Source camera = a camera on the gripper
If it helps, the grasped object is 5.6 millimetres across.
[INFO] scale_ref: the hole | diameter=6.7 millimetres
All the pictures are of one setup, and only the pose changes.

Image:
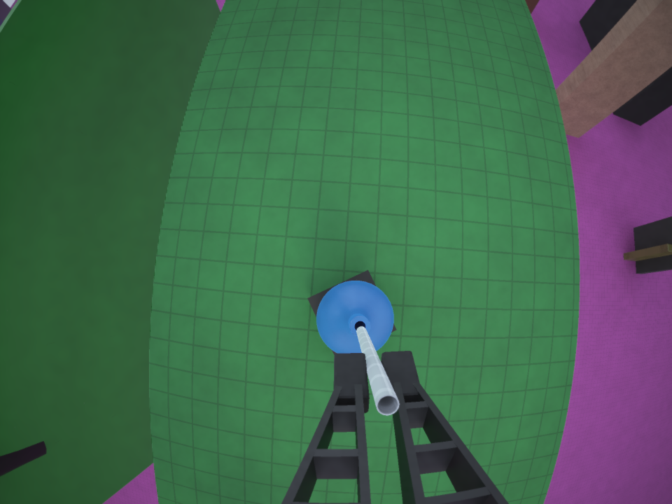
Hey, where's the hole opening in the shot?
(360, 326)
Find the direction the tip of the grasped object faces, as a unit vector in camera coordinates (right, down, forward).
[0.02, 0.07, 1.00]
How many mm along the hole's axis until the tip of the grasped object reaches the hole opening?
Hard to tell when looking along the axis: roughly 5 to 25 mm. A look from the side would settle it.

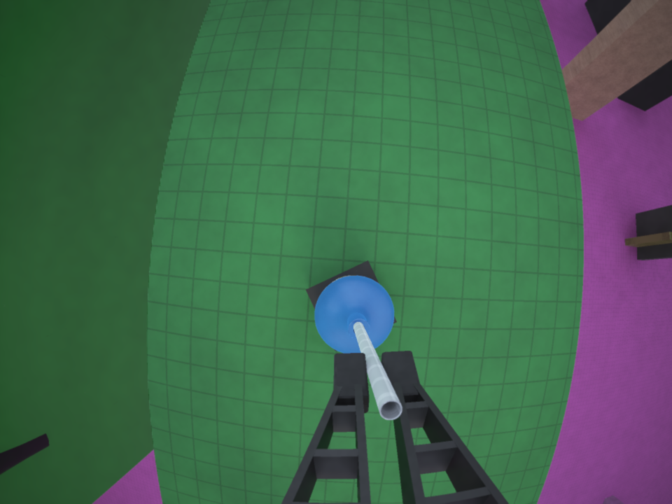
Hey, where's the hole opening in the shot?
(359, 329)
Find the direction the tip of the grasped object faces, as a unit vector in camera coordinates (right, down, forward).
[-0.01, 0.03, 1.00]
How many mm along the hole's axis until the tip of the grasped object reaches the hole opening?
Hard to tell when looking along the axis: roughly 0 to 17 mm. A look from the side would settle it.

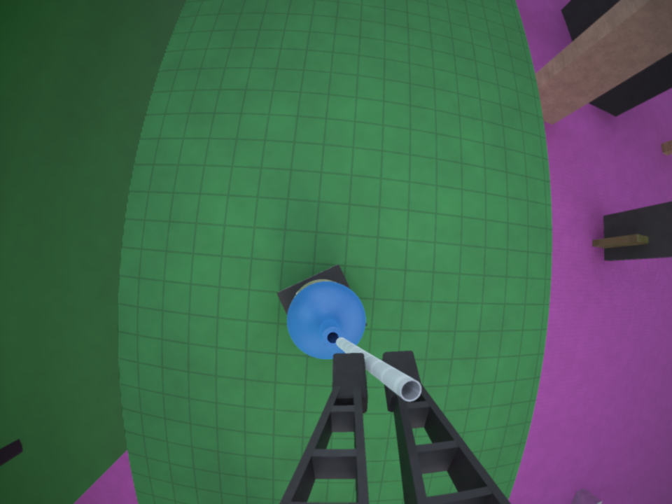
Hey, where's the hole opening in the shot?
(332, 337)
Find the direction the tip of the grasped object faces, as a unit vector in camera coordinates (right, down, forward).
[-0.14, 0.16, 0.98]
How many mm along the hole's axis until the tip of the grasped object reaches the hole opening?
Hard to tell when looking along the axis: roughly 2 to 22 mm. A look from the side would settle it.

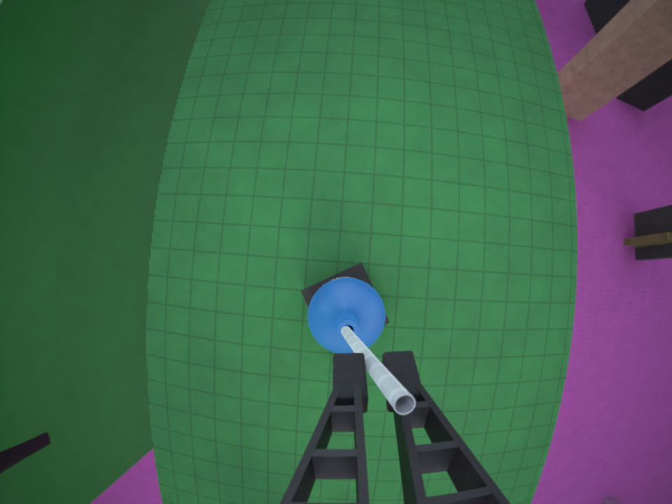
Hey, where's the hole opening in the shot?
(348, 330)
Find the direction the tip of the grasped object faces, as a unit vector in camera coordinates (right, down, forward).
[-0.11, 0.06, 0.99]
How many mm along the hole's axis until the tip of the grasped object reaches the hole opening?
Hard to tell when looking along the axis: roughly 5 to 26 mm. A look from the side would settle it.

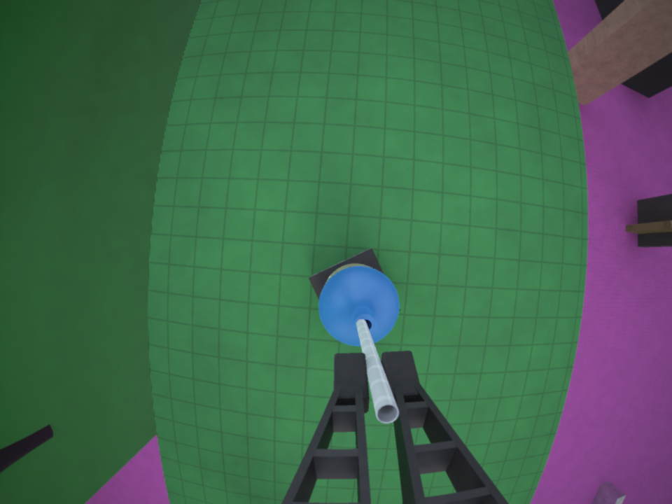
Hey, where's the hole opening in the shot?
(365, 325)
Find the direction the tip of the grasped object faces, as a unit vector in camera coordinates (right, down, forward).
[0.02, 0.01, 1.00]
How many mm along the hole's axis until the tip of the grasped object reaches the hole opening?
Hard to tell when looking along the axis: roughly 0 to 14 mm. A look from the side would settle it.

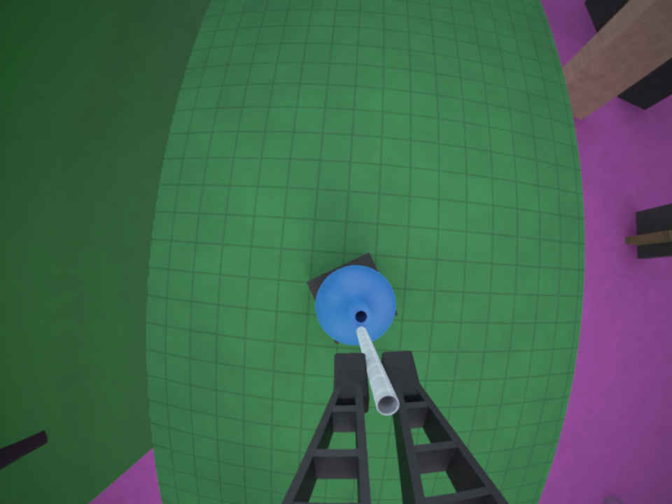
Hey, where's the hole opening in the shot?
(361, 316)
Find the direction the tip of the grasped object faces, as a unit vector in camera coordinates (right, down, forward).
[0.02, 0.07, 1.00]
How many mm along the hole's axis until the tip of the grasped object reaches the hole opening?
Hard to tell when looking along the axis: roughly 0 to 15 mm. A look from the side would settle it.
